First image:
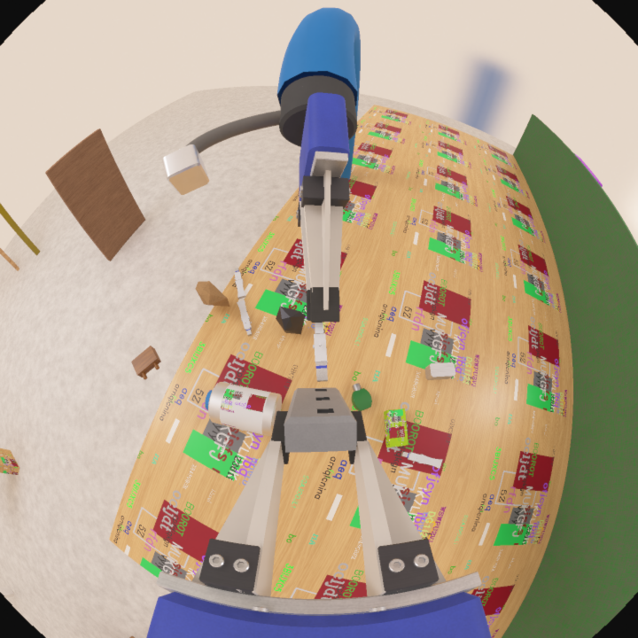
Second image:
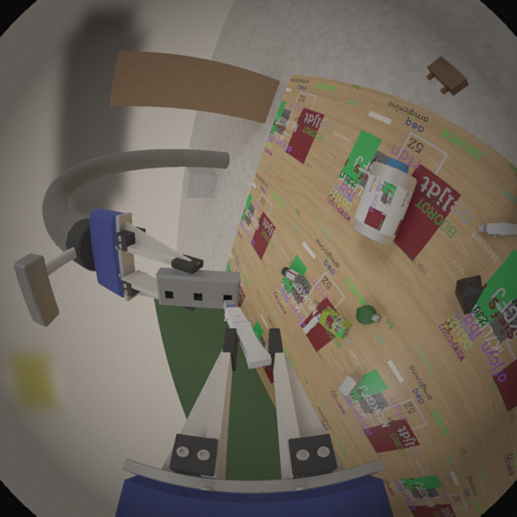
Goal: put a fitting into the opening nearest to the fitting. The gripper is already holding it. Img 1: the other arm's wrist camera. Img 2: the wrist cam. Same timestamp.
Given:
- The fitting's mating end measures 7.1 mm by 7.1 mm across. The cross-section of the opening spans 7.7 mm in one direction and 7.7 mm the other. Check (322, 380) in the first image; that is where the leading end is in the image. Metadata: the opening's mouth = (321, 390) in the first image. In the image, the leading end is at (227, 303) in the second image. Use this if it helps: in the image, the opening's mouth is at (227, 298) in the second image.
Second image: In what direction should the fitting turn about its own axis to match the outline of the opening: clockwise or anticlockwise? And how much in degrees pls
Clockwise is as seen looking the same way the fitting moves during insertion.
Unclear from this view: probably between 3 degrees clockwise and 26 degrees anticlockwise. I'd look again from closer, or from another side.
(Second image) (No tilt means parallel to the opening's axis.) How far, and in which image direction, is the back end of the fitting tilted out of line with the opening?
16° to the right
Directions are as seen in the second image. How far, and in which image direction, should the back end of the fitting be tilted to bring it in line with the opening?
16° to the left
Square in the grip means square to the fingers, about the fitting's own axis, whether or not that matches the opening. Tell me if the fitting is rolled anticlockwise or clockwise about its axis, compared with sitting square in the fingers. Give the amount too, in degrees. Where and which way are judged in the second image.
Can't tell exactly from this view: somewhere between 28 degrees clockwise and 1 degree anticlockwise. I'd look again from closer, or from another side.
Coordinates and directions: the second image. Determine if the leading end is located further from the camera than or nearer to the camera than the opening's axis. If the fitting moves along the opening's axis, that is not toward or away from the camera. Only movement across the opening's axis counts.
Further
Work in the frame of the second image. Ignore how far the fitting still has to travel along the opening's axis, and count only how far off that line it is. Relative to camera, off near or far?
Far
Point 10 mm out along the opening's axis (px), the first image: (320, 375)
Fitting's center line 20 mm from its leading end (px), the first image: (320, 351)
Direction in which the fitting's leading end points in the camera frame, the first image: [0.05, 0.94, -0.34]
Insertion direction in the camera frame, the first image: [0.01, 1.00, -0.08]
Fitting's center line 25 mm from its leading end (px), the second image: (237, 321)
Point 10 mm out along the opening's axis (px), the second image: (227, 305)
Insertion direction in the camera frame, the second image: [-0.13, -0.38, 0.91]
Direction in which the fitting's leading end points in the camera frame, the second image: [-0.40, -0.35, 0.85]
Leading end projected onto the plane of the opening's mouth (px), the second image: (227, 299)
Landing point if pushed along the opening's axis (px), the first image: (322, 389)
